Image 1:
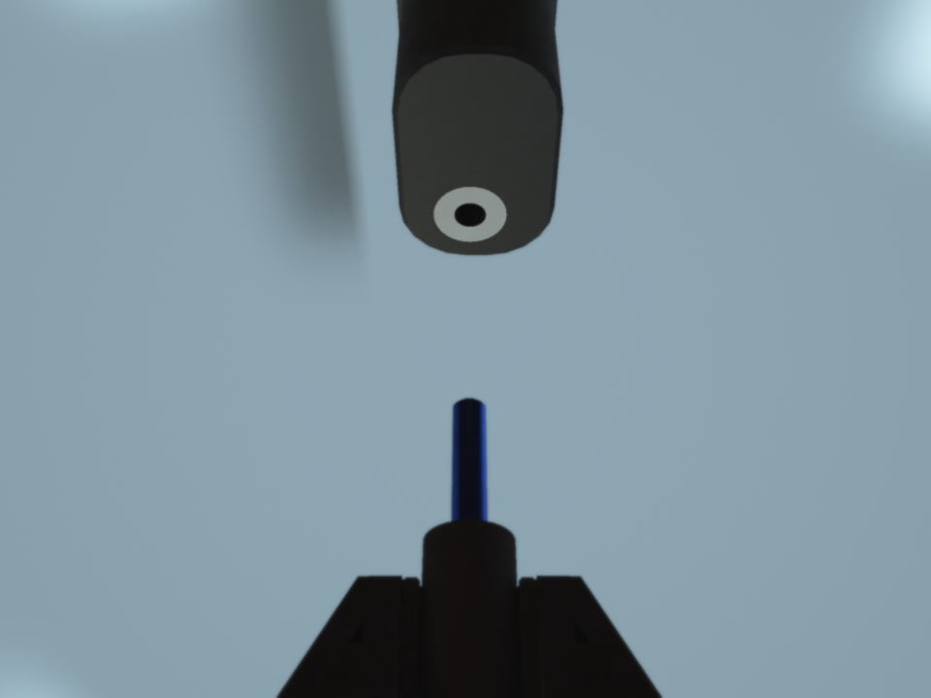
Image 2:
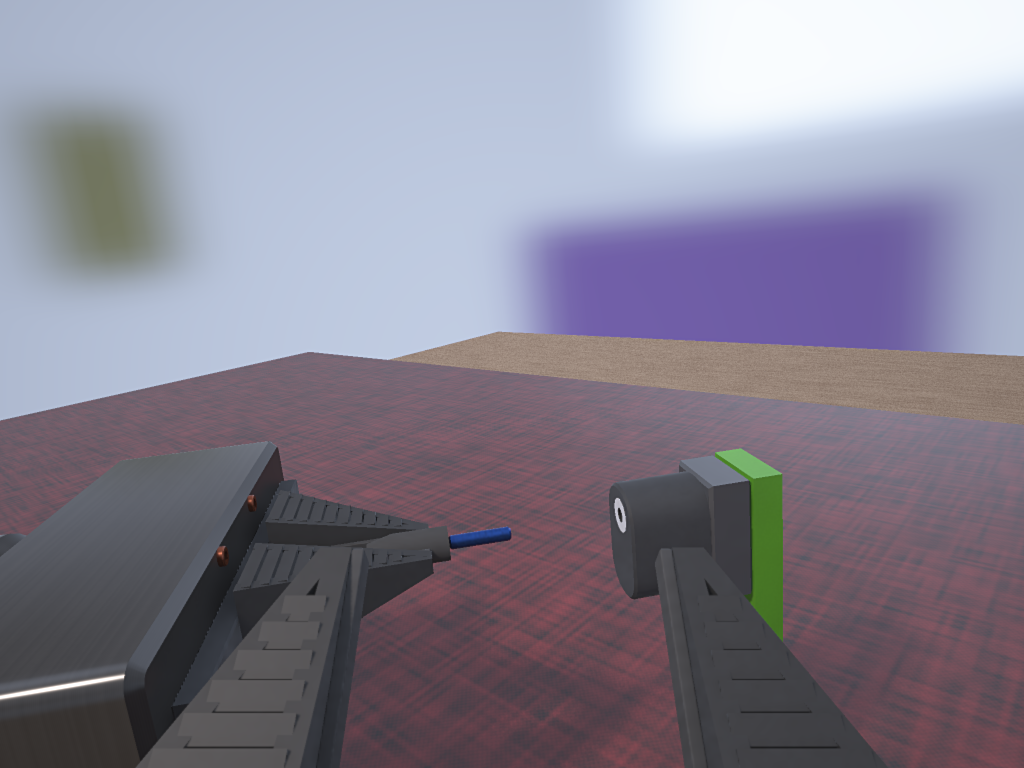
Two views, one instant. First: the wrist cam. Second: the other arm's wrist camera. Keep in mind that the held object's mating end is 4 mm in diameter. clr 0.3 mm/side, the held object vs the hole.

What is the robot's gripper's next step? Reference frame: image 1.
It's lined up and straight, so guide it straight in.
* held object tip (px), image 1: (469, 404)
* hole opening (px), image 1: (470, 214)
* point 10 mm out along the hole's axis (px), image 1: (470, 265)
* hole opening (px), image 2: (620, 515)
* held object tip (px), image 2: (510, 533)
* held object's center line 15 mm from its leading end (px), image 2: (459, 541)
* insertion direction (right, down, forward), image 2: [0.98, -0.13, 0.14]
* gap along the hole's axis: 33.1 mm
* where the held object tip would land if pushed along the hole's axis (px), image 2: (620, 515)
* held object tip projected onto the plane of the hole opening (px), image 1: (469, 214)

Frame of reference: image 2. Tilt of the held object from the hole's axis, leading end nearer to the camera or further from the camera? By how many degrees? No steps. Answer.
0.1° further

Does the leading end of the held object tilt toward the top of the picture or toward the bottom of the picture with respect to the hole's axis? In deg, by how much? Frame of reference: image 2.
0.4° down

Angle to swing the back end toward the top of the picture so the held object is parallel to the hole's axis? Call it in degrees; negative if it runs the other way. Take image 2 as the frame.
-0.4
